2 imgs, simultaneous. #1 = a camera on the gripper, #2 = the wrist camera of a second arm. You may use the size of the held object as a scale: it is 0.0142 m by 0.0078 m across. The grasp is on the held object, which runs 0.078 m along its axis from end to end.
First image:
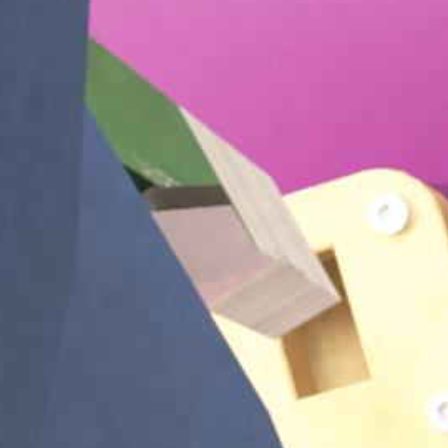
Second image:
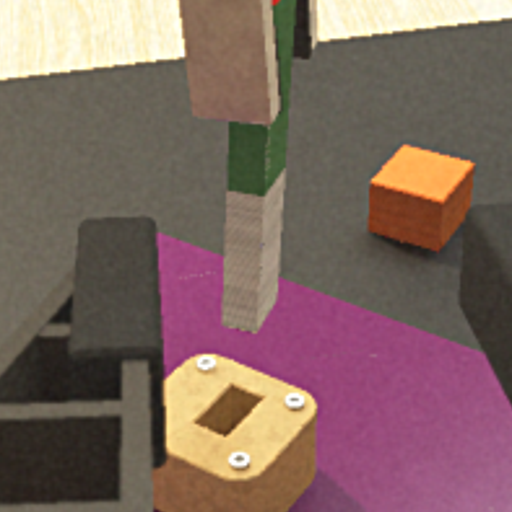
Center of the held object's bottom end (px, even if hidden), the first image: (273, 259)
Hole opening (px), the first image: (315, 323)
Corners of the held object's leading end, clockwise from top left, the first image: (213, 221), (271, 185), (336, 299), (276, 334)
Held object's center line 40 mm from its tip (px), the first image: (150, 182)
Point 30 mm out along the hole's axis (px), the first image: (258, 322)
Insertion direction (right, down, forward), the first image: [0.27, 0.13, 0.95]
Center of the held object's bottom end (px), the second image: (249, 314)
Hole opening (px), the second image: (229, 409)
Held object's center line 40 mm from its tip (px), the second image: (258, 146)
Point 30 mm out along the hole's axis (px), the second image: (225, 305)
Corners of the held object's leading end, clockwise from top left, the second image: (244, 296), (274, 302), (255, 333), (224, 326)
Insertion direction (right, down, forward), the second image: [0.06, 0.78, 0.62]
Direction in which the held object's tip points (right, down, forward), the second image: [0.00, 0.84, 0.54]
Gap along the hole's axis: 2.46 cm
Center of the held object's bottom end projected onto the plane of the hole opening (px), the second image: (251, 398)
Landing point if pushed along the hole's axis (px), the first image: (318, 267)

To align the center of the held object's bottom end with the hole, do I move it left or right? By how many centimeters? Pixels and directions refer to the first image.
Left, 0.05 cm

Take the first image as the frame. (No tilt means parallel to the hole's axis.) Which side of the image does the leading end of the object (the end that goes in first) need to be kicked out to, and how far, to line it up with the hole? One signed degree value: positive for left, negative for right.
2°

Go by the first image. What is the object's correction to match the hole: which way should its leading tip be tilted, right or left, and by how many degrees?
Left, 2 degrees

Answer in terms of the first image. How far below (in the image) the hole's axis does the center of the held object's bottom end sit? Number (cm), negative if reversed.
-0.63

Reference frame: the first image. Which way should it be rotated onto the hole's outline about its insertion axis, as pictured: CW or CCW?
CW

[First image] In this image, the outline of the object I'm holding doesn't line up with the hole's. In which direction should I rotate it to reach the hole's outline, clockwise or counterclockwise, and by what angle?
Clockwise, 15°.

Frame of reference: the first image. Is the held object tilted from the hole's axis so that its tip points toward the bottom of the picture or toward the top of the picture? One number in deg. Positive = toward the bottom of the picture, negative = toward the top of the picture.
7

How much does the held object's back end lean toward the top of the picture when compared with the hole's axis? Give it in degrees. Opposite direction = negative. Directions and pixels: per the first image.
7
